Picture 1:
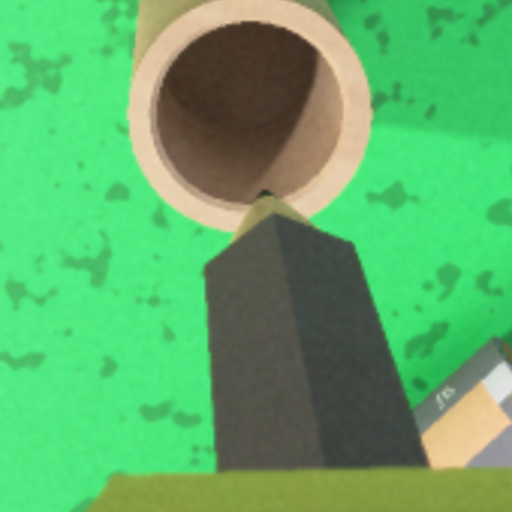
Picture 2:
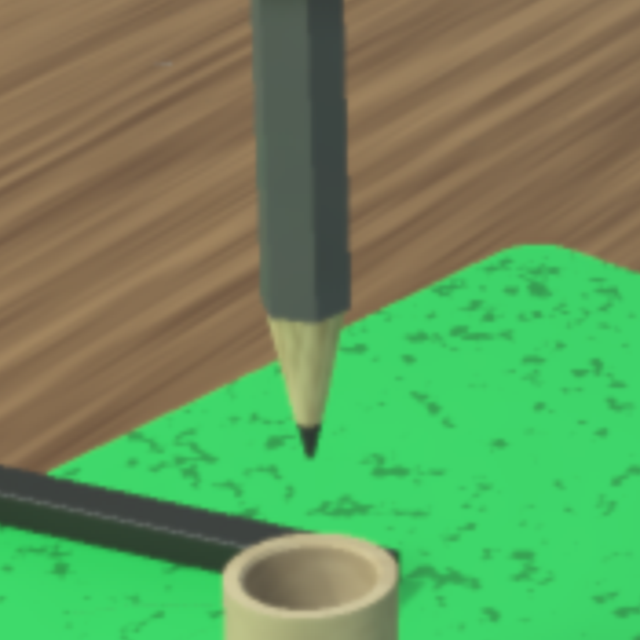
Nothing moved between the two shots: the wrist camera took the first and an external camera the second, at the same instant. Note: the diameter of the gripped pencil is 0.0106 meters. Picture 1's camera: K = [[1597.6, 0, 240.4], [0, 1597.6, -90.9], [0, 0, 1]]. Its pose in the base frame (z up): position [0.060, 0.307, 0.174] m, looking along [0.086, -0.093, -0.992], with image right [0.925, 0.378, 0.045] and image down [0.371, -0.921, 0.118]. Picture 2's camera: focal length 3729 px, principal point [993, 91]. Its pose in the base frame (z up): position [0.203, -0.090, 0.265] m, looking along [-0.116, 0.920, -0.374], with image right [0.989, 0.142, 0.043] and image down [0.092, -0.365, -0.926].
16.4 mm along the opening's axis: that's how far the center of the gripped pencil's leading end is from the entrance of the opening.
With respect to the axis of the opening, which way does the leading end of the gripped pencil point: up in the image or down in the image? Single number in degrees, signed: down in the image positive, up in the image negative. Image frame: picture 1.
-1
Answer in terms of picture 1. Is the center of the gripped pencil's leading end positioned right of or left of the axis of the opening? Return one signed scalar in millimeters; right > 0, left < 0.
0.3
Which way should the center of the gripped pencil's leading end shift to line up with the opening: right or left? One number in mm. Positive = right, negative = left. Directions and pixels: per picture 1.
-0.3
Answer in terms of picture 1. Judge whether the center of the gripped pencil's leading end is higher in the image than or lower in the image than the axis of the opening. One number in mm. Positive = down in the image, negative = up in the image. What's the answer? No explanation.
1.9
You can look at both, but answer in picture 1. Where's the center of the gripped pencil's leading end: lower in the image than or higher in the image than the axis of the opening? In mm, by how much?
1.9 mm lower
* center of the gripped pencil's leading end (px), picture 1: [265, 196]
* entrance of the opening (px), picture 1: [250, 115]
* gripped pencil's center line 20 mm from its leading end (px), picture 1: [285, 298]
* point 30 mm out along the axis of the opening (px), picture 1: [274, 230]
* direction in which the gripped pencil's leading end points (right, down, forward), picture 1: [-0.04, -0.13, 0.99]
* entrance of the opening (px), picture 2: [310, 574]
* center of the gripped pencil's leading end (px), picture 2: [310, 457]
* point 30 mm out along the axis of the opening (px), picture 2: [303, 343]
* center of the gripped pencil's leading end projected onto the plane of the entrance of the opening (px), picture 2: [314, 582]
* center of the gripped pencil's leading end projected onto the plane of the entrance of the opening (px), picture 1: [253, 137]
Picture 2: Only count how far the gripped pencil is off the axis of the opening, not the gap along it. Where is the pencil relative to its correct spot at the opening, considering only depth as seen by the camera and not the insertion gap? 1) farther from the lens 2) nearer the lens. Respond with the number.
2
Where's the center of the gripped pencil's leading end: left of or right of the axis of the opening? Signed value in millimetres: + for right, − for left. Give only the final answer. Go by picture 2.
0.4
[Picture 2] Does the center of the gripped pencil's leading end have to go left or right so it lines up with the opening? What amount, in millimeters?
0.4 mm left
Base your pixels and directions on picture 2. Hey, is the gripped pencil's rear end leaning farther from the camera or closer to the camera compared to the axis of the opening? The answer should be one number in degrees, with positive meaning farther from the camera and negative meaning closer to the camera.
-1
